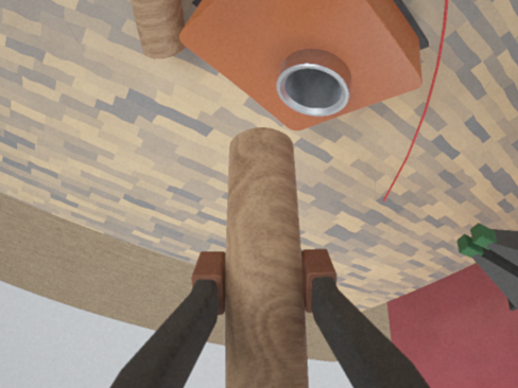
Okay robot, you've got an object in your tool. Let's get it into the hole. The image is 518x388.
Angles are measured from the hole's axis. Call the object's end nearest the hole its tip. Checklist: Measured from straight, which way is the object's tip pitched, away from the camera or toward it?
The tip is pitched 5° away from the camera.
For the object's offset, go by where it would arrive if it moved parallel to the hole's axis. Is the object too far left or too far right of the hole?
left
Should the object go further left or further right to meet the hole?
right
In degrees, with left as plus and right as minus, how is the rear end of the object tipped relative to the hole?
-14°
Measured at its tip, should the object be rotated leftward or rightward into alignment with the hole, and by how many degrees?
Rightward, 14°
